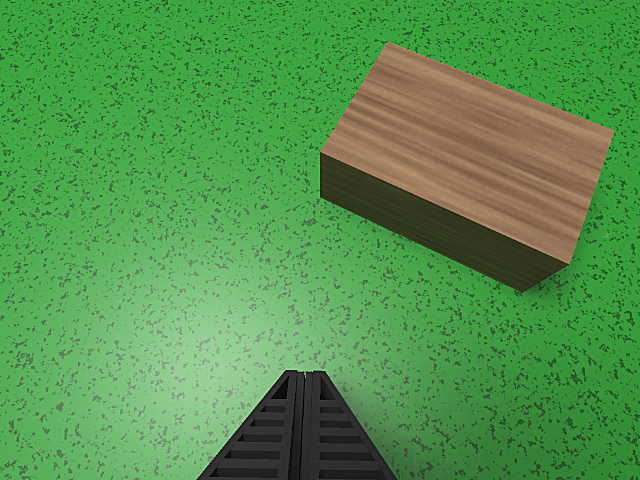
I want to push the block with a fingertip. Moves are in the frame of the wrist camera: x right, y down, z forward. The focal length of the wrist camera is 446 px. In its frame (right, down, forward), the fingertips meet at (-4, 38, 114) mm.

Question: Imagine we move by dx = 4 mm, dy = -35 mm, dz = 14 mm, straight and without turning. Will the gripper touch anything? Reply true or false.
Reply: false
